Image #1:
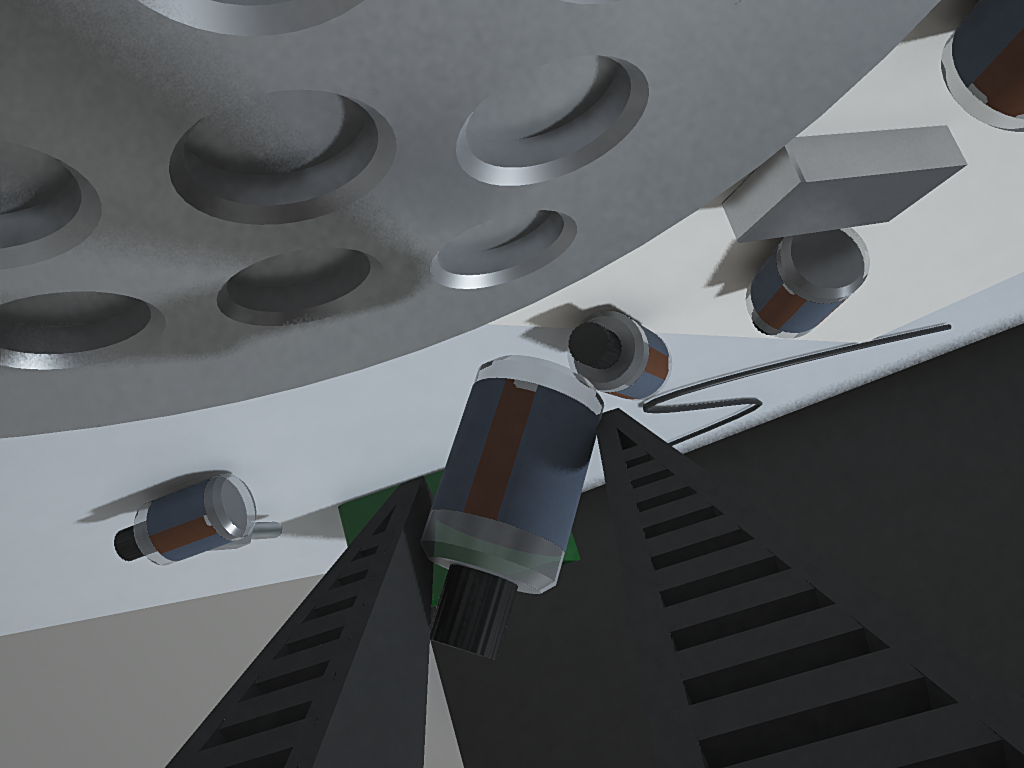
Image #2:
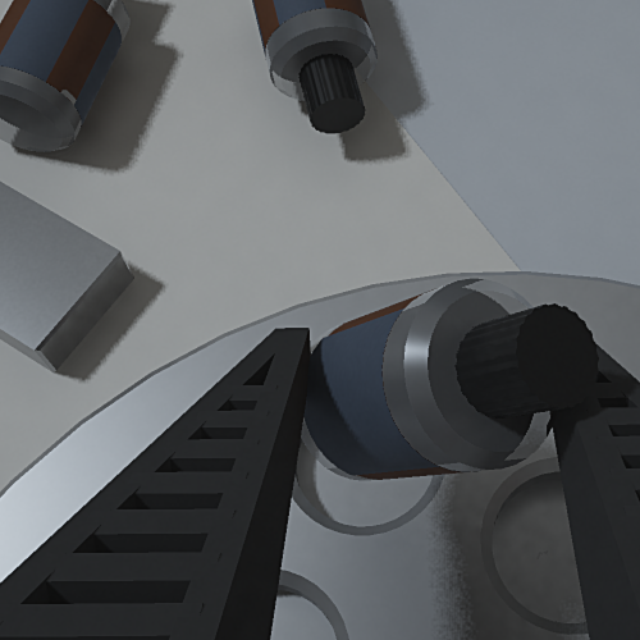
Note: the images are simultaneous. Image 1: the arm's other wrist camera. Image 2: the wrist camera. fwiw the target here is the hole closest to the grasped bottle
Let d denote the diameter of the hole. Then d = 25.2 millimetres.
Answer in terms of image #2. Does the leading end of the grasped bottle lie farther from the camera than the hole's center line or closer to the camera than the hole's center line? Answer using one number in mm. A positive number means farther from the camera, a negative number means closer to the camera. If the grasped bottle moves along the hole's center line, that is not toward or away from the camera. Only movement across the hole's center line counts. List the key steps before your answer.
Image #2: leading end at (358, 401), hole at (364, 451)
Image #1: leading end at (543, 380), hole at (504, 252)
Let g be the gap along the axis, d the offset away from image #2's camera, and s the offset to the right in image #2
s ≈ 0.3 mm
In image #2 it looks 7.4 mm out along the axis: 0.32 g + 0.95 d = 7.4
In image #1 it looks 23.8 mm out along the axis: 0.91 g + 0.39 d + 0.11 s = 23.8
Solving: g = 26.6 mm, d = -1.2 mm
=> -1.2
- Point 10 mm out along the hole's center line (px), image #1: (519, 299)
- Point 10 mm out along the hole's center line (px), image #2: (361, 432)
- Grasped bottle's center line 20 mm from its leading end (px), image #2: (427, 385)
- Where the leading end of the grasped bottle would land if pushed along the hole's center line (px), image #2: (366, 456)
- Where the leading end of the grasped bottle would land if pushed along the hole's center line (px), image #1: (500, 251)

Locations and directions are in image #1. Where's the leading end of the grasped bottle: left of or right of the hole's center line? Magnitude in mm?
0.6 mm left

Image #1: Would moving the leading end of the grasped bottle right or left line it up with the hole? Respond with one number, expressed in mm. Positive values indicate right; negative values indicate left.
0.6
